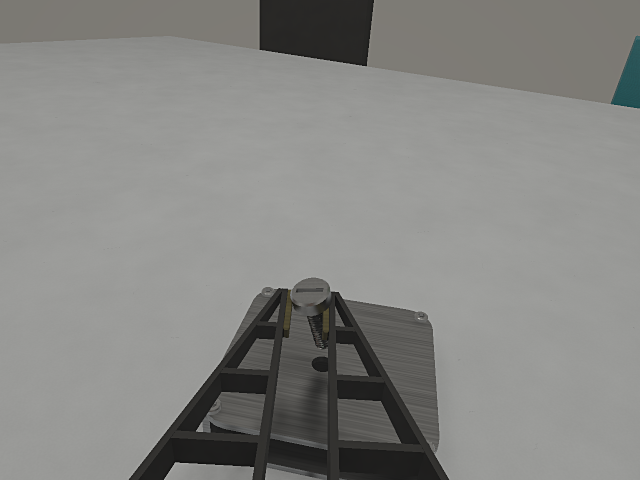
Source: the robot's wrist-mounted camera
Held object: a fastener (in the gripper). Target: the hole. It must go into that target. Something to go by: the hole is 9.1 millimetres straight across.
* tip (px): (324, 342)
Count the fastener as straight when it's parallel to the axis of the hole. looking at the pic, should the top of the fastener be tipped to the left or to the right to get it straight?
right
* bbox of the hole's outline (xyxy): [311, 356, 333, 372]
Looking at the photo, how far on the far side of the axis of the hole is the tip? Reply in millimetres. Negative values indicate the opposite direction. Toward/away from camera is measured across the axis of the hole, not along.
1.3
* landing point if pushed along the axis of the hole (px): (322, 361)
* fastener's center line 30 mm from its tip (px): (309, 290)
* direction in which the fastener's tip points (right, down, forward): [0.19, 0.78, 0.60]
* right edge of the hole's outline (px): (333, 365)
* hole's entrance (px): (322, 364)
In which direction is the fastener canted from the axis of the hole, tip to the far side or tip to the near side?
far side
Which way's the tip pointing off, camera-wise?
Away from the camera.
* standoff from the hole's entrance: 11.0 mm
